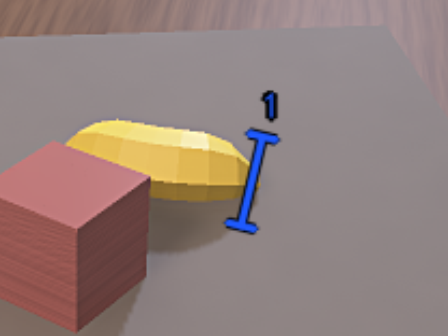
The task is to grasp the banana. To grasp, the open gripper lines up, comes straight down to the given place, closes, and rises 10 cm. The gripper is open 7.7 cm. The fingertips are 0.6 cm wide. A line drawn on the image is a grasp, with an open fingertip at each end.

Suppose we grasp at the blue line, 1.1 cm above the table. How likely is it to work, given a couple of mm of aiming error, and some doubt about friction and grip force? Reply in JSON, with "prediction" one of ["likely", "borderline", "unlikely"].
{"prediction": "unlikely"}
